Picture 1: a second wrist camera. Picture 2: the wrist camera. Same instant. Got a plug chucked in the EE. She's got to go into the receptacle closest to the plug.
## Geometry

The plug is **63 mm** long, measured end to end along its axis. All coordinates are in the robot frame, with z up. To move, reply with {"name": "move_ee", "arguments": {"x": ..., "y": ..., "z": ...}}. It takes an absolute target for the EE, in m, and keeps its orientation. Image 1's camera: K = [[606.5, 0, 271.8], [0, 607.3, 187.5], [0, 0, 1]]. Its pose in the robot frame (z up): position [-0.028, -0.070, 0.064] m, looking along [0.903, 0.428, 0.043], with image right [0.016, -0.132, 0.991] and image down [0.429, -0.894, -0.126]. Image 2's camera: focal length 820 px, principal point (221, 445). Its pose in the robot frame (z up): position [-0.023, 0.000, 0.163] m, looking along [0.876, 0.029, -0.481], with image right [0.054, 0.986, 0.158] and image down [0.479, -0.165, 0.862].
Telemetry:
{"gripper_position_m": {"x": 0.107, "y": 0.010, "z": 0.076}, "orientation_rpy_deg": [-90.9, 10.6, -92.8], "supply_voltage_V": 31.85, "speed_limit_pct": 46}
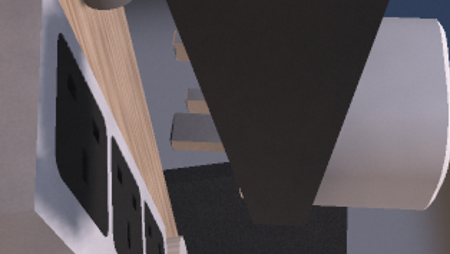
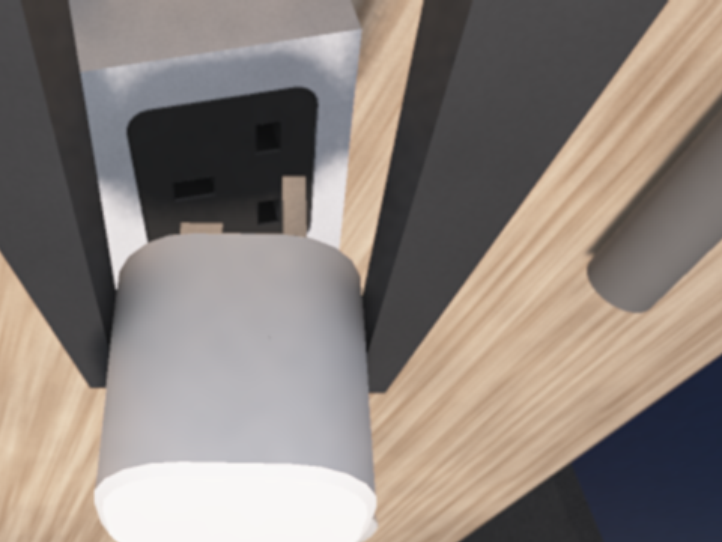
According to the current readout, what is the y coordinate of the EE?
0.010
